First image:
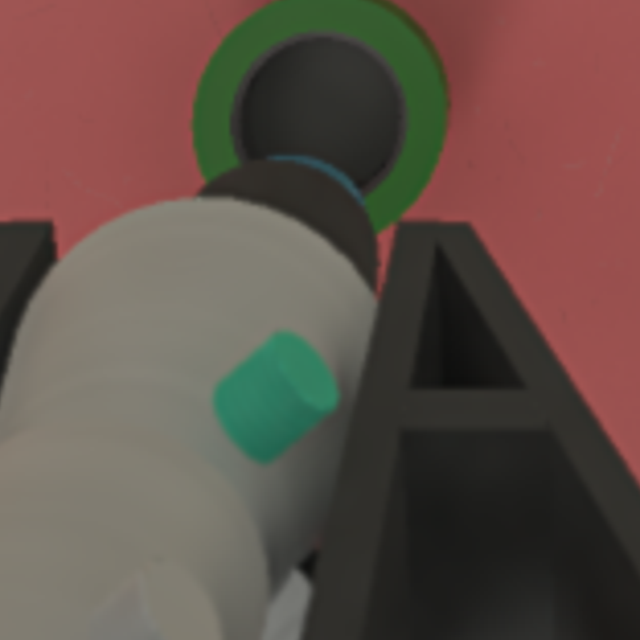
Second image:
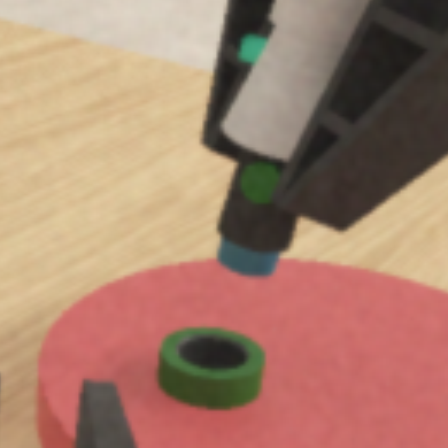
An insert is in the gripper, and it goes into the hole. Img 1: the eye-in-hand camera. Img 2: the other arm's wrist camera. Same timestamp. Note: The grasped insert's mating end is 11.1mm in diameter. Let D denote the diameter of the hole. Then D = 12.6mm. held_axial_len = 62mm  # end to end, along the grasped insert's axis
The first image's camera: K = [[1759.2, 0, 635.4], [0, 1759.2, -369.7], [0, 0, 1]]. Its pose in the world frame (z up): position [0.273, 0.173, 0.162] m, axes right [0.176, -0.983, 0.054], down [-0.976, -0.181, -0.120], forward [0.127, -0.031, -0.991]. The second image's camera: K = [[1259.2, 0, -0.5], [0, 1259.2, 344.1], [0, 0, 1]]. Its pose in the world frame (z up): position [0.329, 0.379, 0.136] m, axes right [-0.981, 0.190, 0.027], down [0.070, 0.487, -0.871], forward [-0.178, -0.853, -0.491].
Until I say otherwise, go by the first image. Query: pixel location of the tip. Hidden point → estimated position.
(291, 233)
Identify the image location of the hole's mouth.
(319, 120)
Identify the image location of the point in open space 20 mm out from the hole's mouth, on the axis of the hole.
(281, 167)
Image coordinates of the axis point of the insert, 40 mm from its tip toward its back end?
(119, 546)
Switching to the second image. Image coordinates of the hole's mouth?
(212, 351)
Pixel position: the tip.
(245, 264)
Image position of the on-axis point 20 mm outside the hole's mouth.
(224, 255)
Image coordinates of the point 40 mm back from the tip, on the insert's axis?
(308, 51)
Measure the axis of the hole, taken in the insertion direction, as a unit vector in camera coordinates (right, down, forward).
[-0.03, 0.87, 0.49]
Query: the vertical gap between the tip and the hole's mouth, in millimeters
17 mm
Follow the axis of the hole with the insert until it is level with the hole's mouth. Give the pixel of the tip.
(234, 346)
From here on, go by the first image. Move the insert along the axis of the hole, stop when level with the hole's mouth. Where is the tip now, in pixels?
(322, 184)
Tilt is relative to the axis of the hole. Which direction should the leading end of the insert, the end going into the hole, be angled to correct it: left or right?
left
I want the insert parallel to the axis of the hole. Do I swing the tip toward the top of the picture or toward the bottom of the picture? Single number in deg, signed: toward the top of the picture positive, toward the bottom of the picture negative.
-8
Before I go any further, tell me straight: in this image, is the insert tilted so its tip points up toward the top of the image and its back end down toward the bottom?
Yes
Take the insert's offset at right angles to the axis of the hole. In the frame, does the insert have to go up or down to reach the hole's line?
It has to go up in the frame.
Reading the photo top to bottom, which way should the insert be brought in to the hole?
Toward the top
